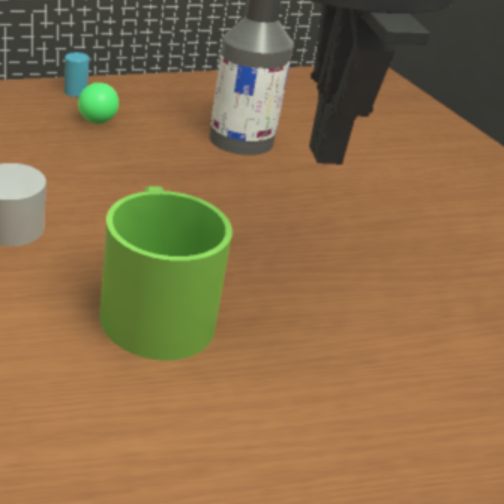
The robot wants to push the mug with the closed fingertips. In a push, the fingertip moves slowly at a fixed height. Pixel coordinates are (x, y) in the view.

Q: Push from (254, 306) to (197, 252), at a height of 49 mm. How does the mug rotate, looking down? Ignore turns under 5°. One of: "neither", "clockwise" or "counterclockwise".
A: counterclockwise
